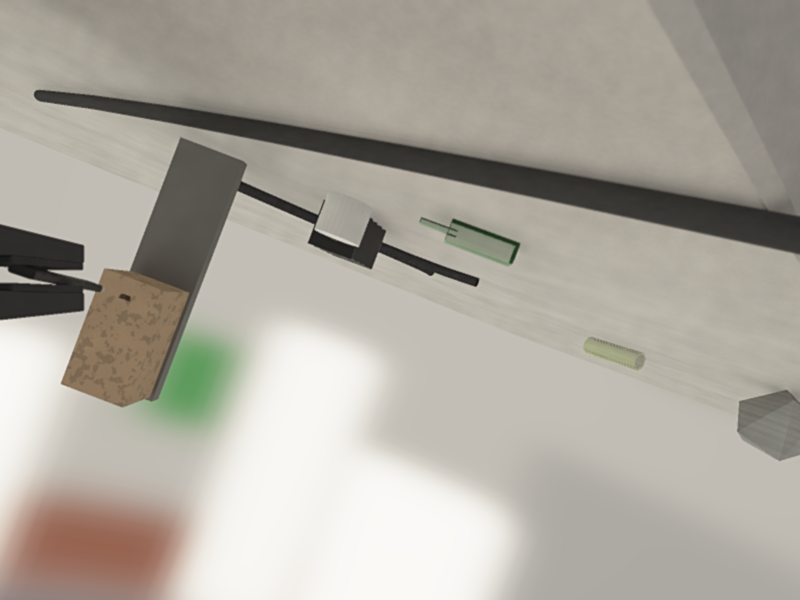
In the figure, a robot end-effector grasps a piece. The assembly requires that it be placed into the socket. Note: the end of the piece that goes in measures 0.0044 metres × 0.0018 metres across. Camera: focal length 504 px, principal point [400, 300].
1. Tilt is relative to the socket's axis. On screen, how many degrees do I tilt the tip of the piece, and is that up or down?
3°, up
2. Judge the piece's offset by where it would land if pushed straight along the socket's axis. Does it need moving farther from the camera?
Yes.
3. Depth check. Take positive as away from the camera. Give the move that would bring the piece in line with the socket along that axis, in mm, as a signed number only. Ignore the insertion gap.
+1.5
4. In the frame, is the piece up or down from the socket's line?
It's up from the line in the frame.
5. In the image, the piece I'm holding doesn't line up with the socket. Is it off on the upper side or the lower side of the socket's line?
upper
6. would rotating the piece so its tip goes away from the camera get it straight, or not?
no
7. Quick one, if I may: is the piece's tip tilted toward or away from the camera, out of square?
Away
